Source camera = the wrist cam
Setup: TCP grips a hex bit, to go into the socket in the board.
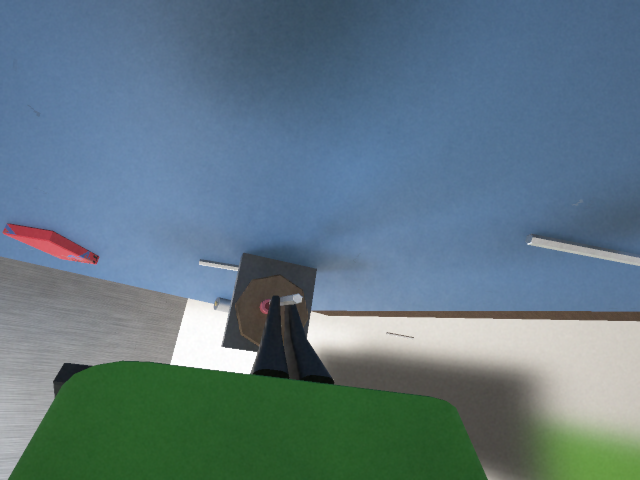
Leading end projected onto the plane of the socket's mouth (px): [269, 303]
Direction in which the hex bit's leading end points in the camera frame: [-0.32, 0.20, 0.93]
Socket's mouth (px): [268, 305]
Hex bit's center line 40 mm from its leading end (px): [292, 299]

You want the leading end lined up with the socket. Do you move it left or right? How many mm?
0 mm

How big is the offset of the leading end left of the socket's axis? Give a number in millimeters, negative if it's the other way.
0
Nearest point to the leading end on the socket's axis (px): [271, 304]

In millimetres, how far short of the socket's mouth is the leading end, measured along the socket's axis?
Unclear when looking along the axis: roughly 1 to 19 mm. A look from the side would help.

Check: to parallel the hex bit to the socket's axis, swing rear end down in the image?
No
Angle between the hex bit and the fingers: 47°

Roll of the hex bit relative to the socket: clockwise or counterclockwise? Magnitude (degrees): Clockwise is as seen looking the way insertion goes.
Hard to tell from this view: probably between 4° clockwise and 28° counterclockwise. A closer look or another angle would help.
